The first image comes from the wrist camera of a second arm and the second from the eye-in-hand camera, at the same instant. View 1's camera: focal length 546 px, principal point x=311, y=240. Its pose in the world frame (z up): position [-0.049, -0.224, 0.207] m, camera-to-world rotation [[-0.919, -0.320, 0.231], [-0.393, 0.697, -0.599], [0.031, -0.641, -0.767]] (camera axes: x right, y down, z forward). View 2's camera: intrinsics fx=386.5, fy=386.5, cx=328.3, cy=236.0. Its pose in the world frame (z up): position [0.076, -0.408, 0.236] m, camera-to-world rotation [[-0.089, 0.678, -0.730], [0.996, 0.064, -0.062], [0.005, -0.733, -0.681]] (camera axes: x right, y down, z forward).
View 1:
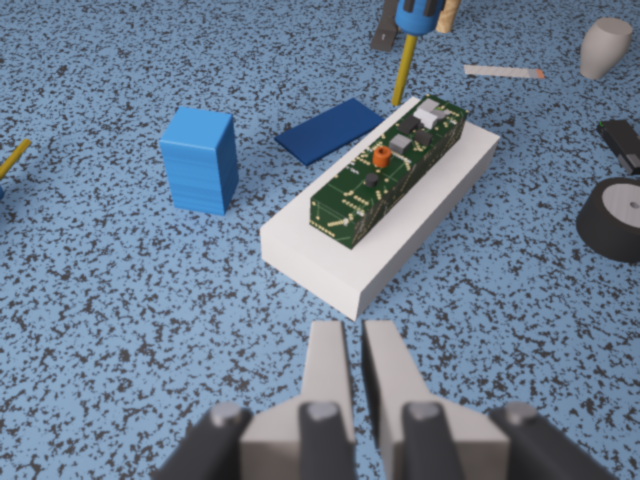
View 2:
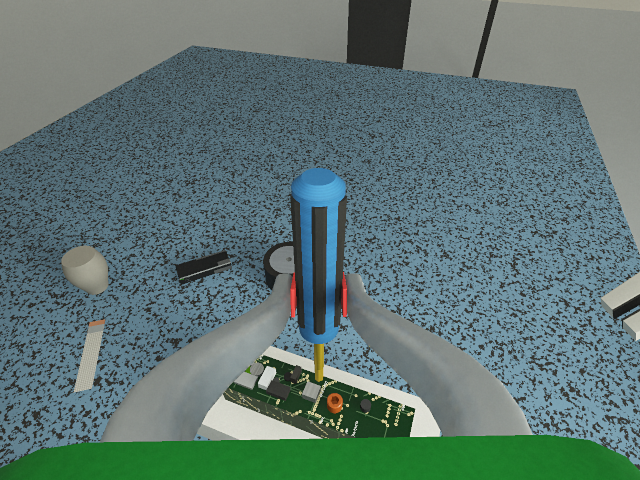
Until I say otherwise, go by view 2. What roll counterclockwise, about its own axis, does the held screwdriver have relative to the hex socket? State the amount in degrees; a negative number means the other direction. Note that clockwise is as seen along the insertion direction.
16
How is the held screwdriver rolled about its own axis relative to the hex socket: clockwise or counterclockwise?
Counterclockwise
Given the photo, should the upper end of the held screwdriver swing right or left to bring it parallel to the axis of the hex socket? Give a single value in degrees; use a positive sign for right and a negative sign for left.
-1
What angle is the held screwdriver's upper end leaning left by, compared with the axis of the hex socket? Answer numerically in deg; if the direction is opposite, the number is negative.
-1
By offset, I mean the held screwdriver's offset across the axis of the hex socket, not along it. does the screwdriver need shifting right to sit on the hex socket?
yes
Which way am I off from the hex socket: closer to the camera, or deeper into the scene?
Deeper into the scene.
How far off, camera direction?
1.0 mm too far from the camera.
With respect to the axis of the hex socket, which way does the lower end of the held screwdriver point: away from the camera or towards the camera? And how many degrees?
3 degrees towards
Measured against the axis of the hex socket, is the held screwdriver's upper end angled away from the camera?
Yes
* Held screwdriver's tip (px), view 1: x=395, y=103
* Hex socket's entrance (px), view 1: x=383, y=151
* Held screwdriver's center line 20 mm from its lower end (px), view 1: x=405, y=62
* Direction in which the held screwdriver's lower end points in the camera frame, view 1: [-0.08, 0.62, 0.78]
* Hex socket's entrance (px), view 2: x=334, y=400
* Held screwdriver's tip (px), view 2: x=319, y=377
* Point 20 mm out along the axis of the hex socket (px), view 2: x=335, y=380
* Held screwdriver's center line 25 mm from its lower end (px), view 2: x=319, y=345
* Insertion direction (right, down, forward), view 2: [-0.01, 0.73, 0.68]
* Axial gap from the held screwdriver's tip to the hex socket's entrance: 20.8 mm
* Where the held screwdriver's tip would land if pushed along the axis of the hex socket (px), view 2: x=319, y=398
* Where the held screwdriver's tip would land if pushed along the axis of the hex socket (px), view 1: x=388, y=141
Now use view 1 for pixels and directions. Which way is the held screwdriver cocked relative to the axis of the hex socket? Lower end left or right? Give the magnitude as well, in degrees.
3 degrees left
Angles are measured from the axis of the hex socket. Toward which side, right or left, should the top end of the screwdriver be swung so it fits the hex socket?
left
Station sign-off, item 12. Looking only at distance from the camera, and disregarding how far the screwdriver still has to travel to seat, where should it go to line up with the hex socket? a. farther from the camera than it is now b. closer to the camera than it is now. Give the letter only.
b
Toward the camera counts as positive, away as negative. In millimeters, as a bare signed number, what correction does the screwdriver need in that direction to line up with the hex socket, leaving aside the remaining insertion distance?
7.3
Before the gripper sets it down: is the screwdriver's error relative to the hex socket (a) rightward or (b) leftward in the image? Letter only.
a
